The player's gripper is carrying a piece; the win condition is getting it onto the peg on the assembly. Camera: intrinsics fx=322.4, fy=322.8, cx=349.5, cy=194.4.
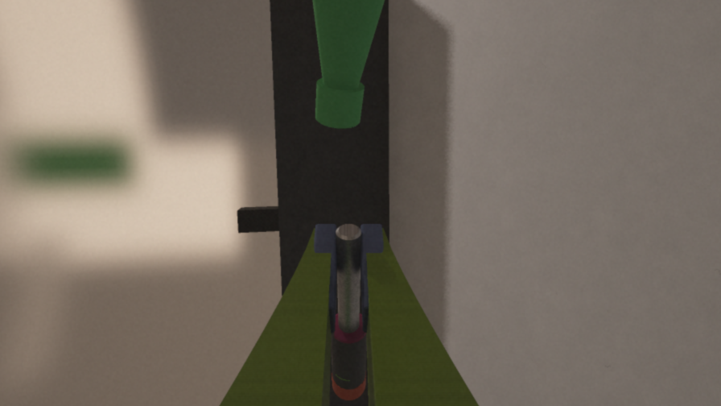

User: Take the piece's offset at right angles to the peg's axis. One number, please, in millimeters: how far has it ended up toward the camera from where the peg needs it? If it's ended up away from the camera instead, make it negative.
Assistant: -15.2 mm
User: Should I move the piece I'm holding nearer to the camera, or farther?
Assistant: I should move it nearer.
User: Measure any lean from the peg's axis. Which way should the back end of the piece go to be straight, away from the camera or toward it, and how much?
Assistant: Away from the camera, 5 degrees.
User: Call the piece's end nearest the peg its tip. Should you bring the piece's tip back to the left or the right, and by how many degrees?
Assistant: The right, 6°
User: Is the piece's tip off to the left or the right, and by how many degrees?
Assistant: The left, 6°
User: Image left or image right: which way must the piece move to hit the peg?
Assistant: Image right
